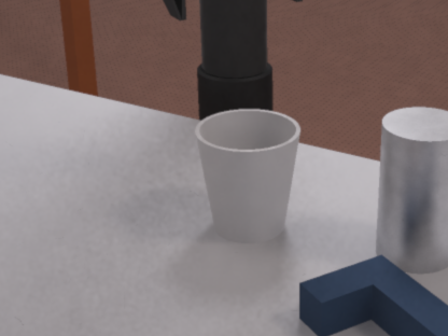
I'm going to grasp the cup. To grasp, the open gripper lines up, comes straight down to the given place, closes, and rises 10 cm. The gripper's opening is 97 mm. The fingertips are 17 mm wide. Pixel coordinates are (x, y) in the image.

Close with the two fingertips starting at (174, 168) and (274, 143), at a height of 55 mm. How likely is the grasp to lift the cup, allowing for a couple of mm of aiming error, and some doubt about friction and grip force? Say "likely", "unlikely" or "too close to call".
too close to call
